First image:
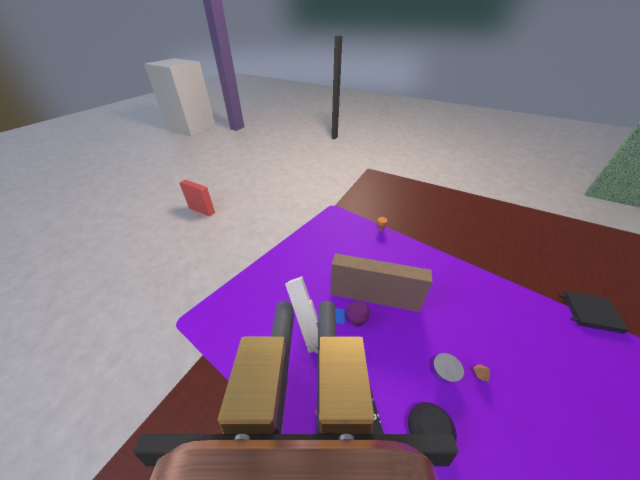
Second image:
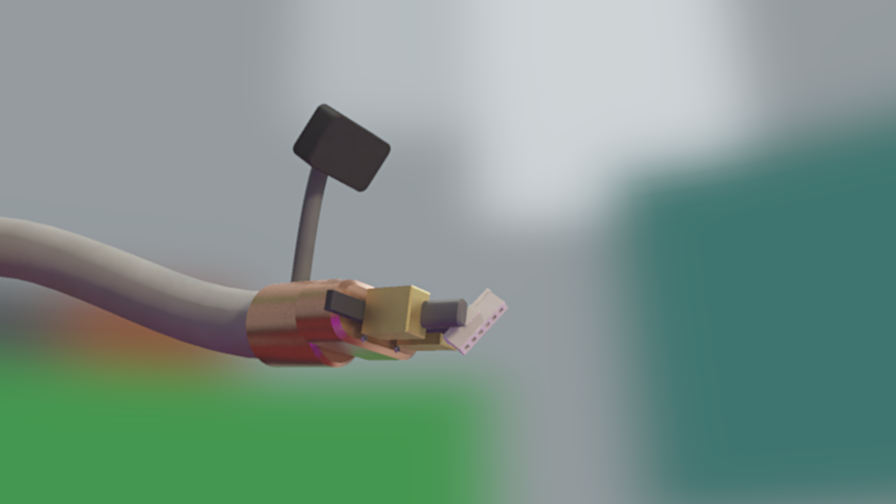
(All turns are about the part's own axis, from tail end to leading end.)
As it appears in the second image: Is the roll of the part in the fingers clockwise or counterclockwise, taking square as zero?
clockwise
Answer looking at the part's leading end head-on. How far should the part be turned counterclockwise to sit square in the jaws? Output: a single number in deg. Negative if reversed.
+19
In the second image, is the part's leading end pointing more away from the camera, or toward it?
toward
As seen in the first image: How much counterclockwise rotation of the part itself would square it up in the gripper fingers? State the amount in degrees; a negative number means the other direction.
-19
